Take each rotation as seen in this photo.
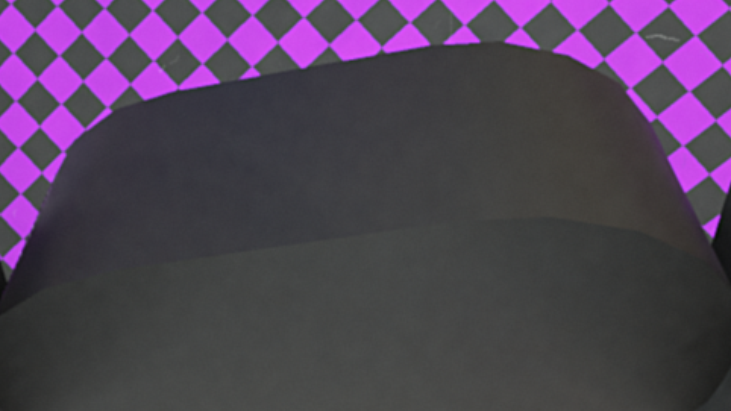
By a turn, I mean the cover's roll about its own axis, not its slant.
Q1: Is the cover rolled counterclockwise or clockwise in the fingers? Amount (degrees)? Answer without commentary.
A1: 12.9° counterclockwise
